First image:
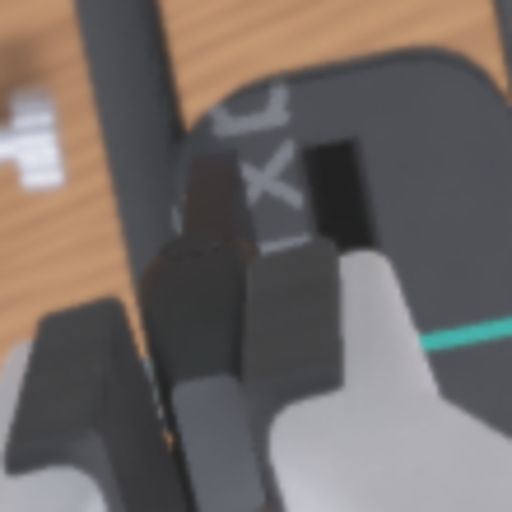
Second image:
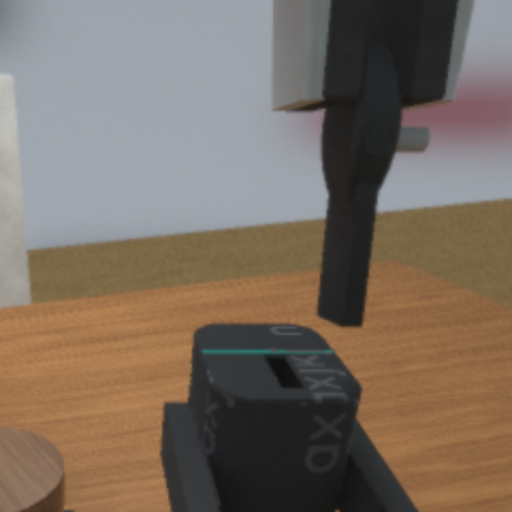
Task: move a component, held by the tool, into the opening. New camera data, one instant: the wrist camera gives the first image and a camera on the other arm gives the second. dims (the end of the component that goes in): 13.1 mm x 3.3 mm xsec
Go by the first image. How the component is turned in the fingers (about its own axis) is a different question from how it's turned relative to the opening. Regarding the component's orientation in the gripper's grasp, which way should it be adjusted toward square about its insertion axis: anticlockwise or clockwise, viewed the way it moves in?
Anticlockwise
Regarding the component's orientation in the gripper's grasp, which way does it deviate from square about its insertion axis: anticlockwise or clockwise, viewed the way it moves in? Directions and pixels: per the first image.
Clockwise
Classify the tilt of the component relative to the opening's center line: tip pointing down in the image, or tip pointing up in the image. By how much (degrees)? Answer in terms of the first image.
11 degrees up
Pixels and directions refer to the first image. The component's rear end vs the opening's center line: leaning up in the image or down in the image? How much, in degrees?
11 degrees down
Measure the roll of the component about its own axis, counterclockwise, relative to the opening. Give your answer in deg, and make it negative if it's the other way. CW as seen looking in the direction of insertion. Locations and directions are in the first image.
0
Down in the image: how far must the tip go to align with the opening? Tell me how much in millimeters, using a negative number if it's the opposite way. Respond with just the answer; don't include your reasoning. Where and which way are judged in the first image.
0.5
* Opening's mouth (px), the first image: (344, 235)
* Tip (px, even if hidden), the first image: (234, 240)
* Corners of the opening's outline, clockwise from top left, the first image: (300, 149), (351, 139), (388, 321), (337, 331)
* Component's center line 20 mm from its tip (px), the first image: (227, 328)
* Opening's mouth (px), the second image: (285, 370)
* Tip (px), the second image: (338, 321)
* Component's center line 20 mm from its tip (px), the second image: (351, 198)
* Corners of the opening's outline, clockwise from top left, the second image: (266, 355), (286, 355), (306, 387), (284, 387)
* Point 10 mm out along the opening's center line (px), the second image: (293, 317)
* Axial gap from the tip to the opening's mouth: 10.1 mm
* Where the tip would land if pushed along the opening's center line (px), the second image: (328, 375)
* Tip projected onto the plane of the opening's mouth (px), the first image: (243, 228)
